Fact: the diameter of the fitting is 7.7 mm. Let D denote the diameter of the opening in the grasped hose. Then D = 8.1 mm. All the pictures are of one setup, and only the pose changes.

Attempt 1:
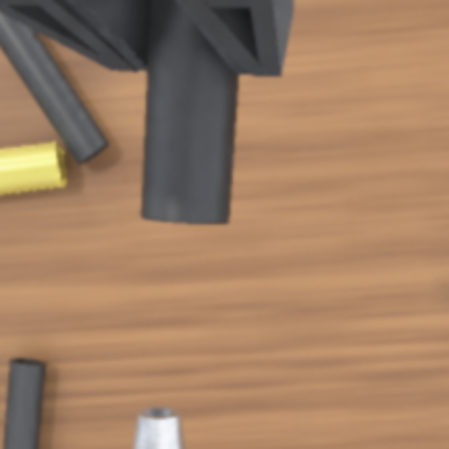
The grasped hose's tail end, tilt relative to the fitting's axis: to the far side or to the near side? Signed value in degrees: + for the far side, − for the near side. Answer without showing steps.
5
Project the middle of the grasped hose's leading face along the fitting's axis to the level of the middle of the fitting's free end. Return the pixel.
(182, 411)

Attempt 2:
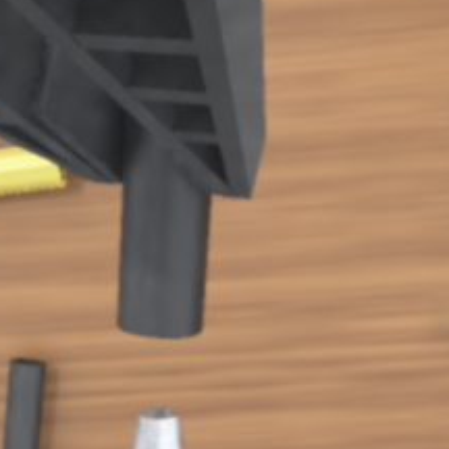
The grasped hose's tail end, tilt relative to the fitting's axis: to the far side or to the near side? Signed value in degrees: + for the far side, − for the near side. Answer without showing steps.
2
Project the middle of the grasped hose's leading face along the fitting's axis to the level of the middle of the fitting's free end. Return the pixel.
(159, 412)

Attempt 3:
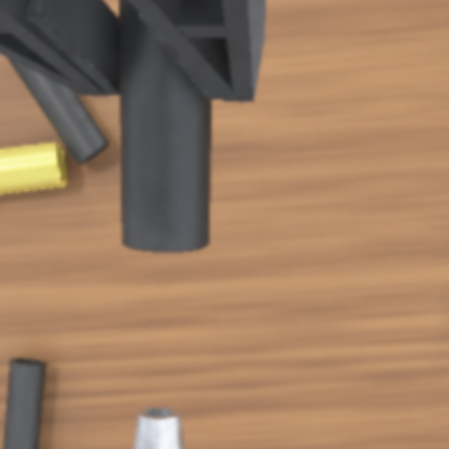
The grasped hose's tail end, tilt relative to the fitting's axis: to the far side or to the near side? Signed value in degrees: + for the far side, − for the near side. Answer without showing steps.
0
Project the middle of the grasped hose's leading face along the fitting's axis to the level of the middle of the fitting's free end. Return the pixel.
(164, 409)

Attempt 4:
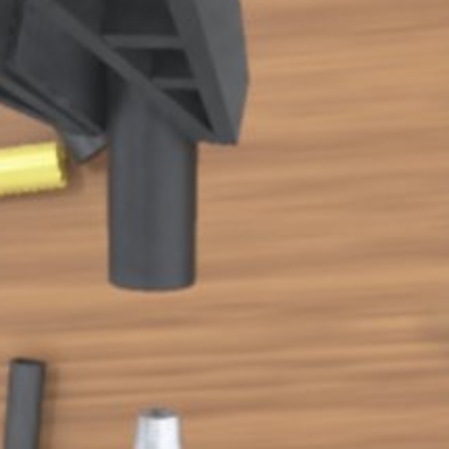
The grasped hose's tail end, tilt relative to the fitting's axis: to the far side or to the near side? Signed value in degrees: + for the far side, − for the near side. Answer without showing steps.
0
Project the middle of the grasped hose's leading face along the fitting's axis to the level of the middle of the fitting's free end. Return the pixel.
(152, 410)

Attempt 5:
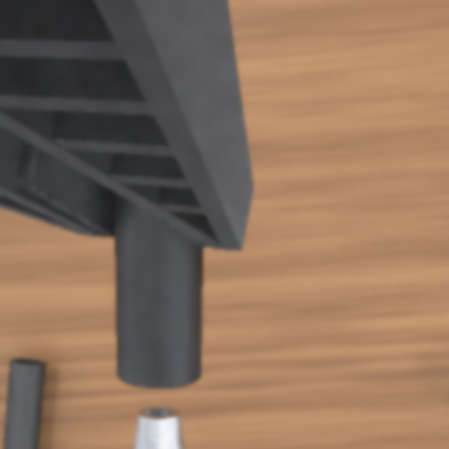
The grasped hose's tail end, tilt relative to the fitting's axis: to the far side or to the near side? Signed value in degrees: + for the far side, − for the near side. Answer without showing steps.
0
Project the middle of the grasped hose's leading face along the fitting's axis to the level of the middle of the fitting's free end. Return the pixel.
(159, 412)
